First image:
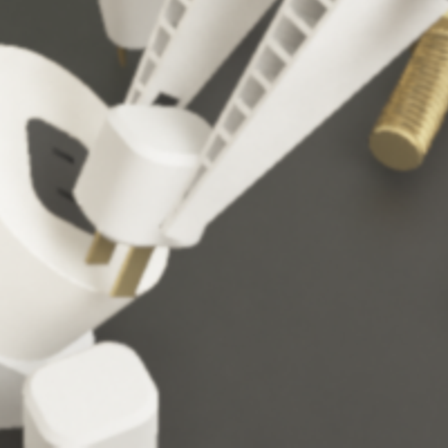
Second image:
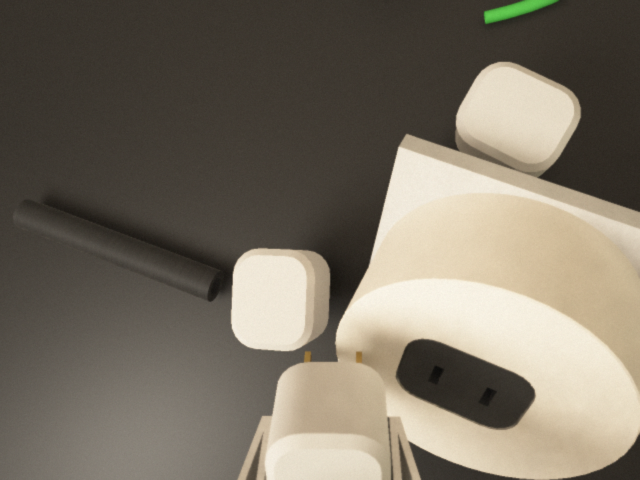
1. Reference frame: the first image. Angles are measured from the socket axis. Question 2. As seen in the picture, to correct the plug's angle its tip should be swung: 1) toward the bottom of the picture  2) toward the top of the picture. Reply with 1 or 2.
2

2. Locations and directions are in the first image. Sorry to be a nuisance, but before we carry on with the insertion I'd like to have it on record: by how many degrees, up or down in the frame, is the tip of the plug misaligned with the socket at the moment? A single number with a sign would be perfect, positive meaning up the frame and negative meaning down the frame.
-26°

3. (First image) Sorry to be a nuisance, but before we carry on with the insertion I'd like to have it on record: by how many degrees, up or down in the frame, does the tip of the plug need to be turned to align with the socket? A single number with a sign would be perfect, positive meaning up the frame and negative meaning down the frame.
+26°

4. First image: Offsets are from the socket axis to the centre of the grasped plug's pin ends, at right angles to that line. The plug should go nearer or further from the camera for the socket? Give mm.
Further, 18.3 mm.

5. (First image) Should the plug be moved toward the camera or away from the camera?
away from the camera

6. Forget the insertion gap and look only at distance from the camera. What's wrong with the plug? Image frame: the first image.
Too close to the camera.

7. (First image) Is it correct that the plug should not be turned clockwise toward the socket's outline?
No

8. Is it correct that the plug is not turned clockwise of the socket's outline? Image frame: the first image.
Yes

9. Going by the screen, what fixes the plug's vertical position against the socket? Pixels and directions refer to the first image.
Bring it higher
